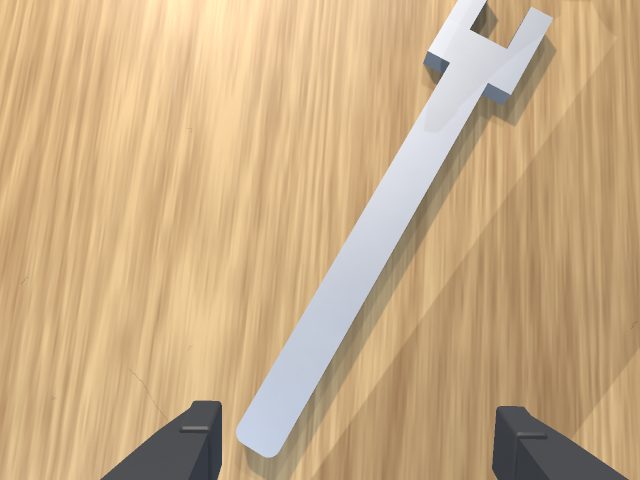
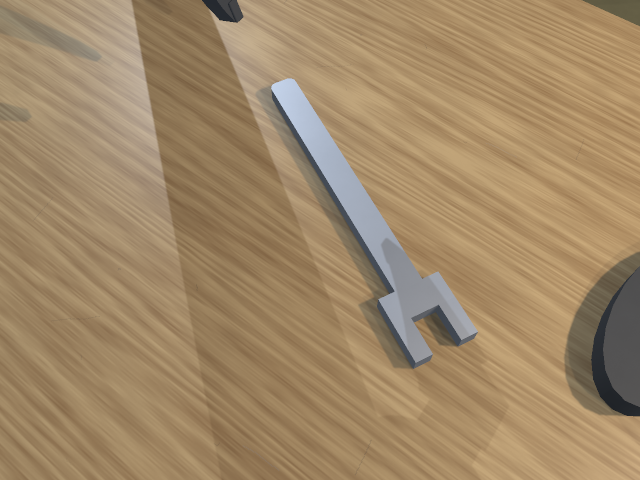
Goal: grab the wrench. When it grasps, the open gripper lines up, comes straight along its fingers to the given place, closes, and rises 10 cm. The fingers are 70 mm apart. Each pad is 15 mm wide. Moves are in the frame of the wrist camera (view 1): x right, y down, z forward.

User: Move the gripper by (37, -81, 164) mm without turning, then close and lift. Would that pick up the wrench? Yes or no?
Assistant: No

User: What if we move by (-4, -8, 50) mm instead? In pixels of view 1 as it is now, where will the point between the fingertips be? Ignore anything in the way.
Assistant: (336, 361)

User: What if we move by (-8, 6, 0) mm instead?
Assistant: (327, 458)

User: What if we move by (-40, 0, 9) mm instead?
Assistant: (209, 424)
